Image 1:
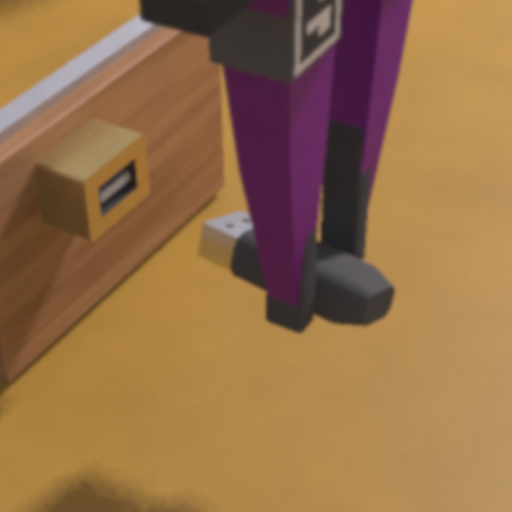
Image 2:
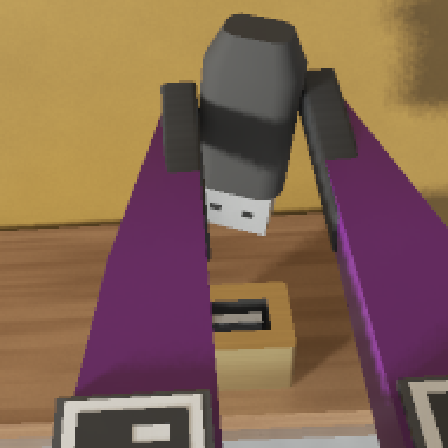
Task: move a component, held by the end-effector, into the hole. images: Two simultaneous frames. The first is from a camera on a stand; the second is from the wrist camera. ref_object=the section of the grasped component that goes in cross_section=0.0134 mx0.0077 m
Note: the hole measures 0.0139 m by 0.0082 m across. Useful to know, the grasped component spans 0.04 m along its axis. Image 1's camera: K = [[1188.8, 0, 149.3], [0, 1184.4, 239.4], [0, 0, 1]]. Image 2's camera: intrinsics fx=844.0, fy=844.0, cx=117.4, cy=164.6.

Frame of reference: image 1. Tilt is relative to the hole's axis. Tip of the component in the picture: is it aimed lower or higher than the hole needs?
higher
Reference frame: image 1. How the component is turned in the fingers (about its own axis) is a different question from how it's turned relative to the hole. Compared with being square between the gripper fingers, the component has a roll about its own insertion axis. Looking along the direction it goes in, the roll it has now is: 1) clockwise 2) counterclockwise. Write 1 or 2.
1
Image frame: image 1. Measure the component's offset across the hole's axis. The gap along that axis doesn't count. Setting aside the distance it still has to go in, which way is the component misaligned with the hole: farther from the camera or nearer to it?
Farther
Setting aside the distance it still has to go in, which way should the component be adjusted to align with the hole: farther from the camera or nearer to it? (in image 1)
Nearer
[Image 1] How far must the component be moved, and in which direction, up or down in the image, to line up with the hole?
1.9 mm up
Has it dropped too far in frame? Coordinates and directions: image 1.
Yes
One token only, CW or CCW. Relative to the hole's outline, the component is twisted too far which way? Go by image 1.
CW
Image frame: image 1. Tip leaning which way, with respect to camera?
Away from the camera.
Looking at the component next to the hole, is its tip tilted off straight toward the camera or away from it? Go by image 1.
Its tip is tilted off away from the camera.
